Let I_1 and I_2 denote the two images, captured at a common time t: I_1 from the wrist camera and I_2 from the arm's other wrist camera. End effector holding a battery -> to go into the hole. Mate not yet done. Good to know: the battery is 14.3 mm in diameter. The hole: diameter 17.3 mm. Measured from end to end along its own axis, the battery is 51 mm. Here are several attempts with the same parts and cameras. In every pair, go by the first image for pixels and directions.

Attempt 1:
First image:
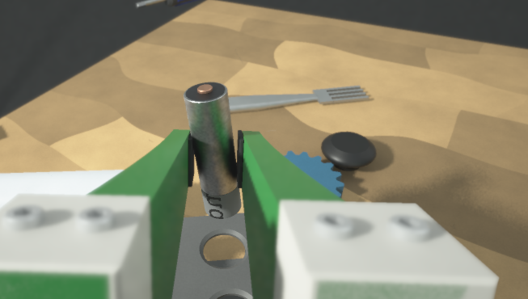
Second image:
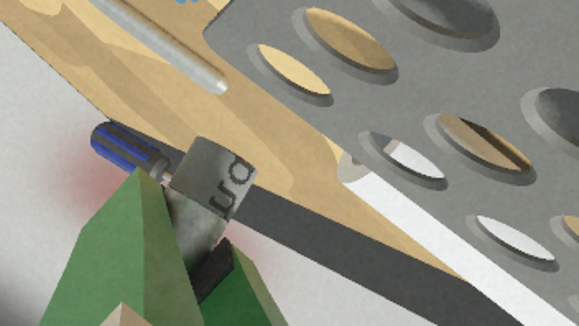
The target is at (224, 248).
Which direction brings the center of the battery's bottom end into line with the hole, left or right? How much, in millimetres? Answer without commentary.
Left, 0.1 mm

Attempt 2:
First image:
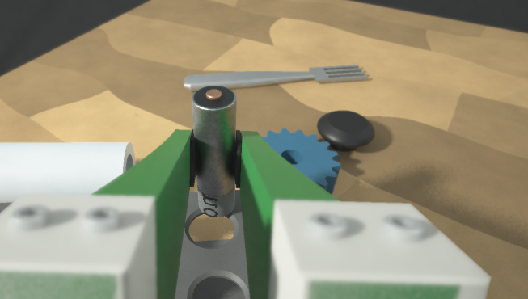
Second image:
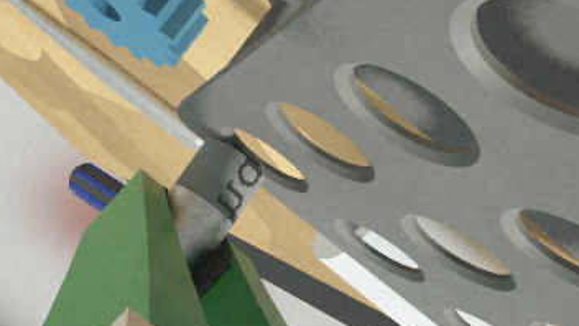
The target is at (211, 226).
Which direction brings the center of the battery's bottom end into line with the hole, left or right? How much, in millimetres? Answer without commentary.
Left, 2.0 mm

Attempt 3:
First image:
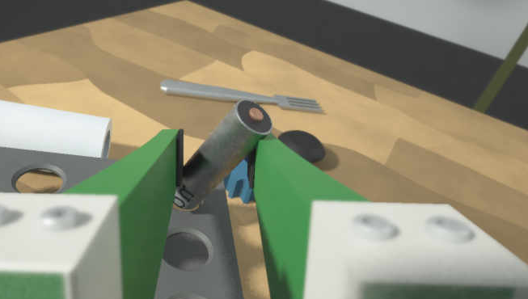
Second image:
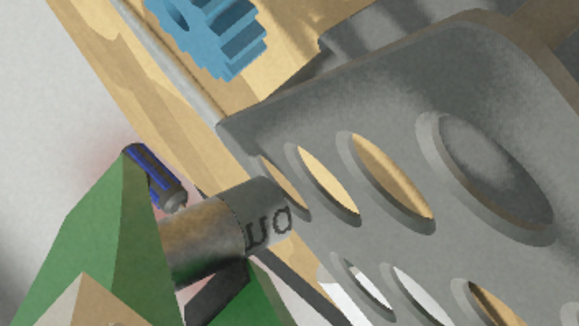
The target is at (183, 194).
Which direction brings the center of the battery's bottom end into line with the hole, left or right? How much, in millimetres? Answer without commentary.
Right, 0.2 mm

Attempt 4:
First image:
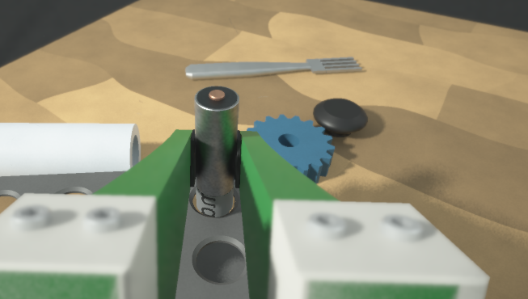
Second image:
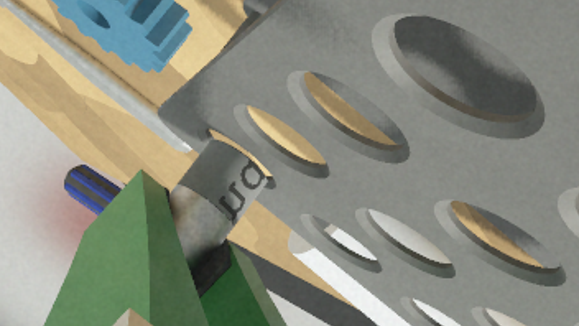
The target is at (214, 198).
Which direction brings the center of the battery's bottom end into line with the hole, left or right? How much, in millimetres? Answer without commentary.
Left, 0.2 mm

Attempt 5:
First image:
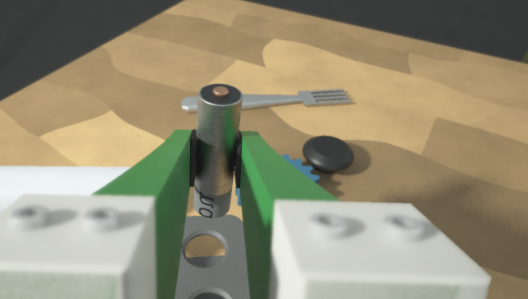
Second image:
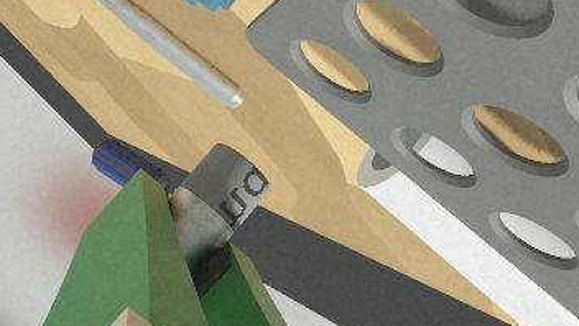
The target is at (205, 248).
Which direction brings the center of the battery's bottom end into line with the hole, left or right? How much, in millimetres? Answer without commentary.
Left, 2.6 mm
